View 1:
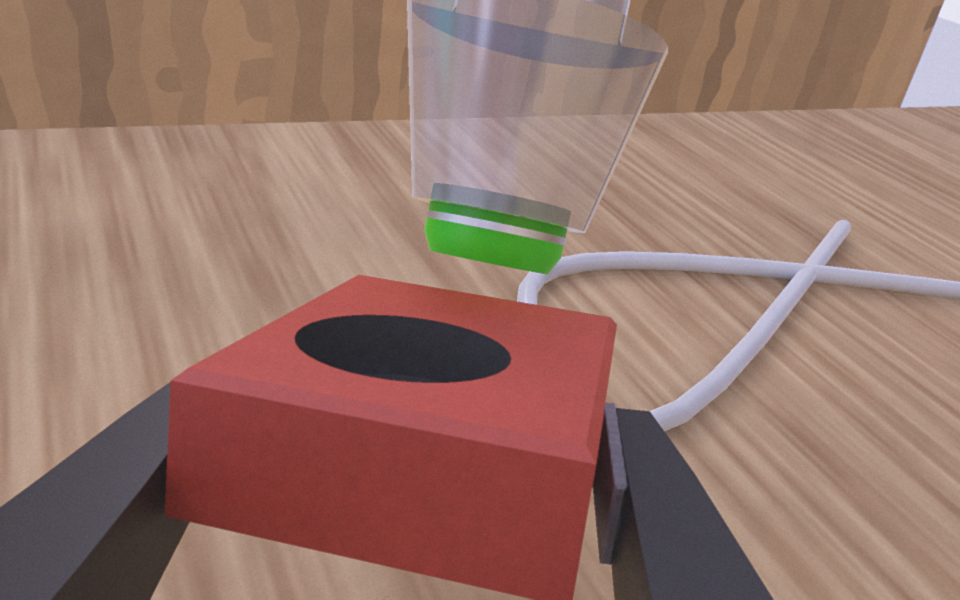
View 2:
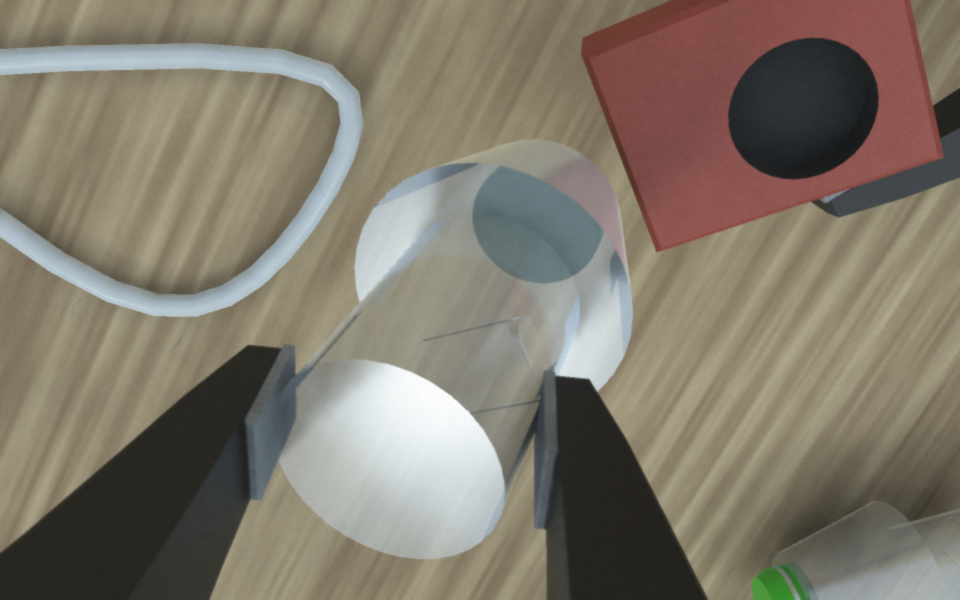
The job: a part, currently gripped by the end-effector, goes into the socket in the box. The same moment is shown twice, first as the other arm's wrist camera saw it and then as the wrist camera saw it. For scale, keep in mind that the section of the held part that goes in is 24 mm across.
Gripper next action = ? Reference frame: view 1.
Tilt the part's back end 4° left and 10° closer to the camera, pivoting on its tip. Move the part 10.3 mm left and 46.5 mm closer to the camera. Then push it straight in.
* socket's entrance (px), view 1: [404, 345]
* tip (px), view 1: [489, 262]
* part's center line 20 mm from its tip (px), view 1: [512, 147]
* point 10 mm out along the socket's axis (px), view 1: [413, 262]
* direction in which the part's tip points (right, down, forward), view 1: [-0.20, 0.98, 0.06]
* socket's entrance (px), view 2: [802, 111]
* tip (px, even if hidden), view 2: [549, 201]
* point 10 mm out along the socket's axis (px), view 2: [814, 127]
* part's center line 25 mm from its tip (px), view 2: [514, 258]
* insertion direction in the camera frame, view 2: [0.13, -0.47, 0.87]
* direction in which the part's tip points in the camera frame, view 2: [0.31, -0.48, 0.82]
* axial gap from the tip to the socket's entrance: 2.1 mm
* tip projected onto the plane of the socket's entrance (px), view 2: [550, 197]
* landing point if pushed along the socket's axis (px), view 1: [487, 274]
